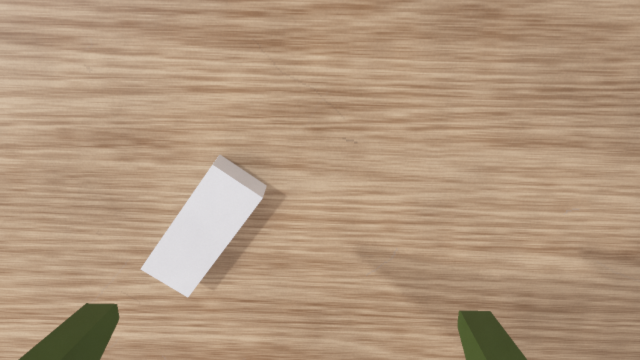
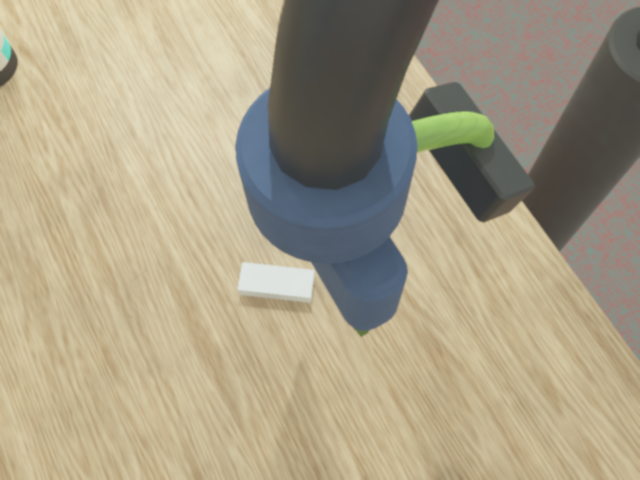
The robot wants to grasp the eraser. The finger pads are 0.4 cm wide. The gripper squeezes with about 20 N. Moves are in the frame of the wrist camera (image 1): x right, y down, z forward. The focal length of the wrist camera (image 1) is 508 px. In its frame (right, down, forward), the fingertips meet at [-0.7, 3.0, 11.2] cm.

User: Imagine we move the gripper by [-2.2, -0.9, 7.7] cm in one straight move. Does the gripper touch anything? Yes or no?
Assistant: No

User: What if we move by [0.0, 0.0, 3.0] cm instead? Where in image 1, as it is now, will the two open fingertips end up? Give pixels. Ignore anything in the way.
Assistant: [161, 282] and [428, 287]
